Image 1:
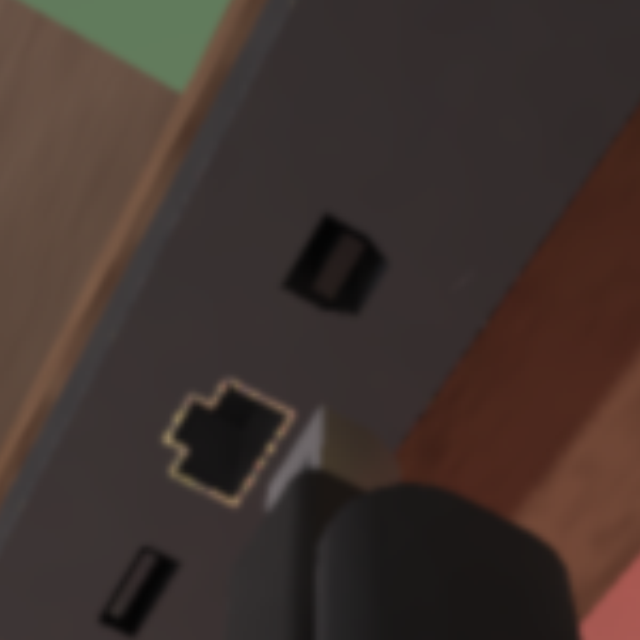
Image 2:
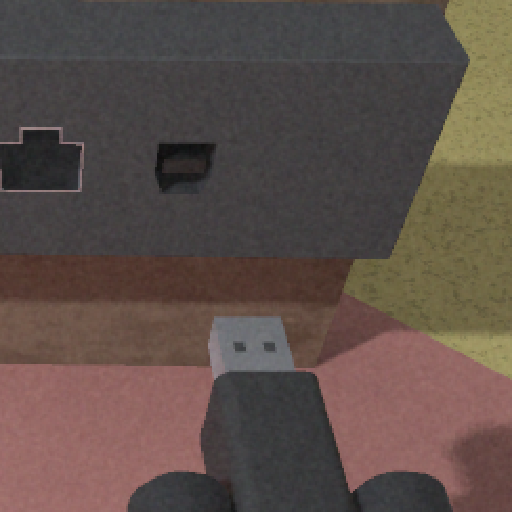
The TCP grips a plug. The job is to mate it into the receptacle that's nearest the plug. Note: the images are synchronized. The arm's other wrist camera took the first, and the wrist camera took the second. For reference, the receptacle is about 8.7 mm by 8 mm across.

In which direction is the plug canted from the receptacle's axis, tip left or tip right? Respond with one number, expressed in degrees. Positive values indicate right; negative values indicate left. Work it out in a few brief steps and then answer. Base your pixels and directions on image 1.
Tip at (337, 467)
10 mm back along its center line: (337, 541)
If it were straight, that would be at (335, 543)
The difference has a component of 1.5 px right
At about 14.44 px/mm, that's 1.5 / 14.44 = 0.1 mm
Its rear end leans asin(0.1 / 10) = 1° that way, so its tip points left
Answer: -1
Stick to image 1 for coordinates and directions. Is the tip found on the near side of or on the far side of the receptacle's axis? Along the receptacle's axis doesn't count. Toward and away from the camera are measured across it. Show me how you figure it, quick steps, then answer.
Image 1: tip at (337, 467), receptacle at (338, 270)
Image 2: tip at (240, 339), receptacle at (184, 169)
Let g be the gap along the axis, d the offset away from image 1's camera, and s the offset to the right in image 1
s ≈ 0.4 mm
In image 1 it looks 14.0 mm out along the axis: 0.42 g + 0.91 d = 14.0
In image 2 it looks 3.5 mm across the axis (right is positive): -0.98 d + 0.2 s = 3.5
Solving: g = 40.9 mm, d = -3.5 mm
Answer: Near side
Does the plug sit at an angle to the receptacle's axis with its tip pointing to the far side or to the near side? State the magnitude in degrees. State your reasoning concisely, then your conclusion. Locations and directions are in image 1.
If it were straight, the plug would be seen about 31° from end-on
It's seen about 30° from end-on
Its rear end leans 31 - 30 = 1° to the near side, so its tip points to the far side
Answer: Far side, 1 degree
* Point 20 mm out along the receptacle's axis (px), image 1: (335, 371)
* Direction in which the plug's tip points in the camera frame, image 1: [0.00, -0.64, 0.77]
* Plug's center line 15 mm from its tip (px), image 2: (260, 426)
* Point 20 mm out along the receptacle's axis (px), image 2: (196, 247)
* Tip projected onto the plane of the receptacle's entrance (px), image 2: (206, 160)
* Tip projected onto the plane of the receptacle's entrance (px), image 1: (343, 235)
